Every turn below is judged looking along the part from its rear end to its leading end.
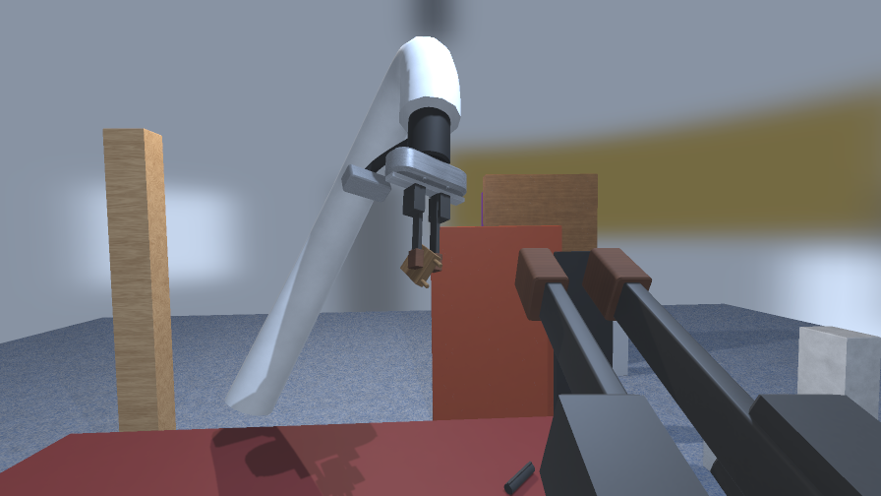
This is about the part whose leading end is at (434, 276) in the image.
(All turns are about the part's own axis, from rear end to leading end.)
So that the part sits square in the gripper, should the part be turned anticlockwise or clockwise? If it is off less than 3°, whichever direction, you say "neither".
Clockwise

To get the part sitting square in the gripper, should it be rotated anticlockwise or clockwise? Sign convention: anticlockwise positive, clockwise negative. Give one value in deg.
-15
